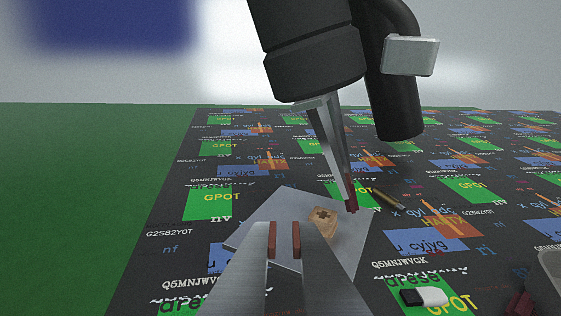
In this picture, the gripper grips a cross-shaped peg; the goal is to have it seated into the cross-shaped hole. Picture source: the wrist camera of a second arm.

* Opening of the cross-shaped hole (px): [323, 214]
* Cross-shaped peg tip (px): [352, 210]
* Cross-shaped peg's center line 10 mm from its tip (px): [350, 201]
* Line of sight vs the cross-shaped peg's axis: 57 degrees
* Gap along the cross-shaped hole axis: 2.7 mm
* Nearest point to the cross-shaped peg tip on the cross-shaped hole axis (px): [323, 211]
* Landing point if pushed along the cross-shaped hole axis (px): [352, 212]
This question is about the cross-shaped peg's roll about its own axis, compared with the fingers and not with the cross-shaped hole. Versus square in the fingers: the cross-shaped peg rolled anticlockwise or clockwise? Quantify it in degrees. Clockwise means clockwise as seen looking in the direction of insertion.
Can't tell exactly from this view: probably between 1 degree clockwise and 33 degrees anticlockwise. I'd look again from closer, or from another side.
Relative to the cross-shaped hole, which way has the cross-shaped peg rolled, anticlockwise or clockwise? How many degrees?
Hard to tell from this view: somewhere between 14 degrees anticlockwise and 48 degrees anticlockwise. I'd look again from closer, or from another side.
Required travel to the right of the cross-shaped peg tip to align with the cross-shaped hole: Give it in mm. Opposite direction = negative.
-27.3
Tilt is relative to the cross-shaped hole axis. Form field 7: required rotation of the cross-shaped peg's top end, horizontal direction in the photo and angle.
Right, 18°
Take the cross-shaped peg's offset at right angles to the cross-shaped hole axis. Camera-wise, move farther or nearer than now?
Nearer
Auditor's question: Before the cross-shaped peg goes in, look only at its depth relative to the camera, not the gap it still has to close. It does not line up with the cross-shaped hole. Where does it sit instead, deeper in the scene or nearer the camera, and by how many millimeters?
Deeper in the scene, 12.1 mm
